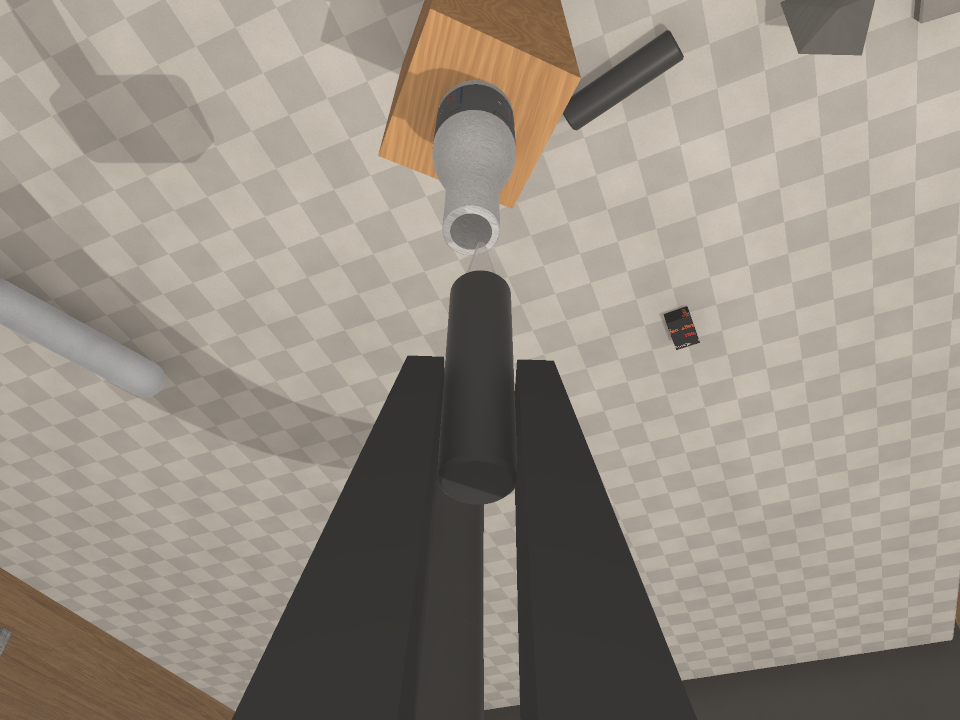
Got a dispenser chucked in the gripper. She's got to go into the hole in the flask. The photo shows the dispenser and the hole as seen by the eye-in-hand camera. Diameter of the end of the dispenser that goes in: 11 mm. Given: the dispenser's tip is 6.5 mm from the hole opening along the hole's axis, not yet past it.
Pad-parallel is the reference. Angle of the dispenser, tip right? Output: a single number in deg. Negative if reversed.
-0.8

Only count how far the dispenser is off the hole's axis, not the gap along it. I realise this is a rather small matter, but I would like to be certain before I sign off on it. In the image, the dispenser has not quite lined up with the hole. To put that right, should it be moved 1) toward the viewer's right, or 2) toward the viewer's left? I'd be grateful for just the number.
2

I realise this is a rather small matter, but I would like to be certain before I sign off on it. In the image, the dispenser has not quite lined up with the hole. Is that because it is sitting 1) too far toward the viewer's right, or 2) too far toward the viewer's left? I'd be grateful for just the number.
1
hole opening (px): [471, 231]
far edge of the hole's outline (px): [470, 249]
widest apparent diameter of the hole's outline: 42 px
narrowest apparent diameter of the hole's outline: 36 px
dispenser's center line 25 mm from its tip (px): [480, 300]
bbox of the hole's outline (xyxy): [450, 213, 492, 249]
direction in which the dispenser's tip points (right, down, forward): [0.01, -0.67, 0.74]
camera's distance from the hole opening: 19.7 cm
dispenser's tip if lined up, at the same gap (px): [470, 244]
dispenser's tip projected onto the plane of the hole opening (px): [481, 232]
